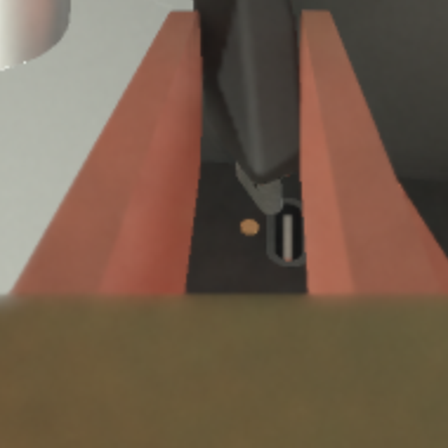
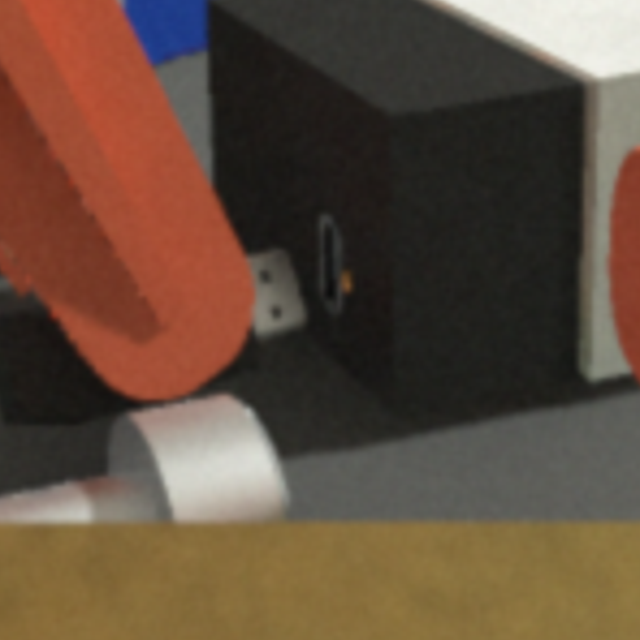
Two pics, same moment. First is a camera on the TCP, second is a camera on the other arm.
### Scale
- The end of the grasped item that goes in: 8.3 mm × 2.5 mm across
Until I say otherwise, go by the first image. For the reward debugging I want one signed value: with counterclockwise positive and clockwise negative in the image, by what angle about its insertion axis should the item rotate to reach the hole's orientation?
-26°
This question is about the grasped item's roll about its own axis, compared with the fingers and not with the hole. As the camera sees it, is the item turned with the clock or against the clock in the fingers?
against
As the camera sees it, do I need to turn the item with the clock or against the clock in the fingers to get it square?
with
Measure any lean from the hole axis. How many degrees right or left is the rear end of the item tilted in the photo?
10° left.
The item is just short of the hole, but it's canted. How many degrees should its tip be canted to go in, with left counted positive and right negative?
+10°
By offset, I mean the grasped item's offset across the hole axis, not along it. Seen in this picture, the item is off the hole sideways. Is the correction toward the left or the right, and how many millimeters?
Toward the right, 3.8 mm
